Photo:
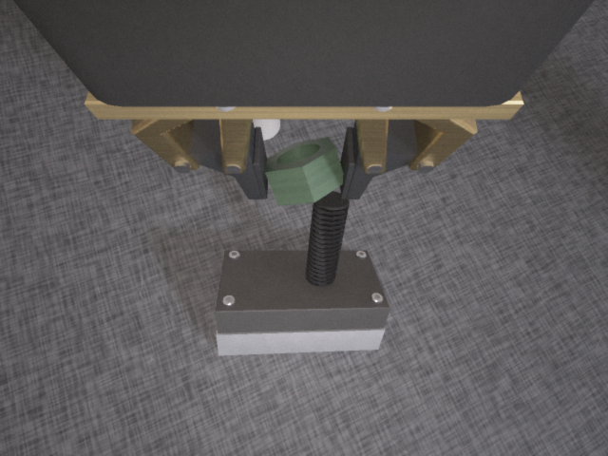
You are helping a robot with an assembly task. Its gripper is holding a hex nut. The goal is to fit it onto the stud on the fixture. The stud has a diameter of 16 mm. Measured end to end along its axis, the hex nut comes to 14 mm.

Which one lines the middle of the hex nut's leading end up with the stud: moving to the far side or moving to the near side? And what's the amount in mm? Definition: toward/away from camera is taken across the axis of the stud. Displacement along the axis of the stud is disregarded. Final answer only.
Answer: Far side, 14.1 mm

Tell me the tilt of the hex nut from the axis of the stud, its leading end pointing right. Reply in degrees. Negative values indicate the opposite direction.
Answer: 23

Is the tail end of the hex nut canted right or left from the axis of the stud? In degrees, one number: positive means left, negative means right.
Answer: 23

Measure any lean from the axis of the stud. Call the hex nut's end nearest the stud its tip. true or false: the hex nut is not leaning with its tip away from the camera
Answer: true

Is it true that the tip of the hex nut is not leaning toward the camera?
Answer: No

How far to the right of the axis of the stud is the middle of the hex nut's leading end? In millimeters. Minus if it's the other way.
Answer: -9.6

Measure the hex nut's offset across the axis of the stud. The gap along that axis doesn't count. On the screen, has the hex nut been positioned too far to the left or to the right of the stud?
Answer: It has been positioned too far to the left.

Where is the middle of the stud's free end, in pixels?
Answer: x=331, y=198

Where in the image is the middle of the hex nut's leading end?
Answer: x=309, y=186

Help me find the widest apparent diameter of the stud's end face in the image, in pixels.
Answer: 33 px

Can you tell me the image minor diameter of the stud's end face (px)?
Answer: 16 px

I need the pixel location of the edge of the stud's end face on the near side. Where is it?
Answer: x=331, y=207

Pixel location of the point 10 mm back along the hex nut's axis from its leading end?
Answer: x=301, y=162

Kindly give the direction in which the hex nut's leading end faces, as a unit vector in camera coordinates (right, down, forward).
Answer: [0.31, 0.82, 0.49]

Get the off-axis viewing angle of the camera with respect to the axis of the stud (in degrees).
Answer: 61 degrees

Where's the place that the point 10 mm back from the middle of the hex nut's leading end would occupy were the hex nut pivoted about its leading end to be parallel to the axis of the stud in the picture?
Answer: x=311, y=162

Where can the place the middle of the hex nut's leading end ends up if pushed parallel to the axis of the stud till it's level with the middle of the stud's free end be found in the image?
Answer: x=306, y=213
